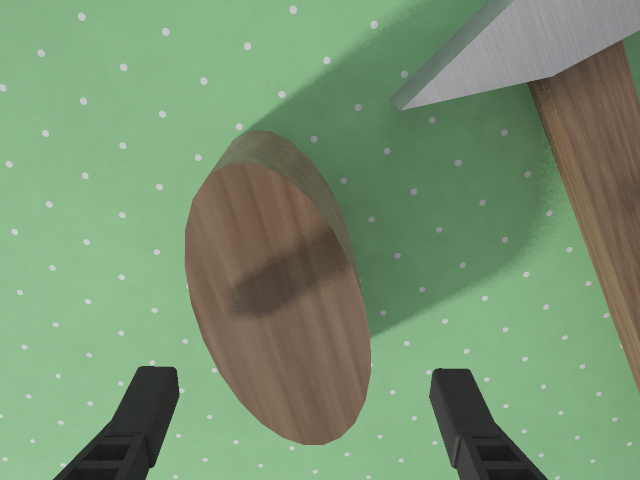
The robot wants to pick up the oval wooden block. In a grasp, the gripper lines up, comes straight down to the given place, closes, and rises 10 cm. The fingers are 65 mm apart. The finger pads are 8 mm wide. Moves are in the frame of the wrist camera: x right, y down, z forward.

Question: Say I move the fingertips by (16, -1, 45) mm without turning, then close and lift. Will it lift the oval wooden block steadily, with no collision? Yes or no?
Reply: No

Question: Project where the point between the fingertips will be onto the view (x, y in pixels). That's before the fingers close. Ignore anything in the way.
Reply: (353, 342)
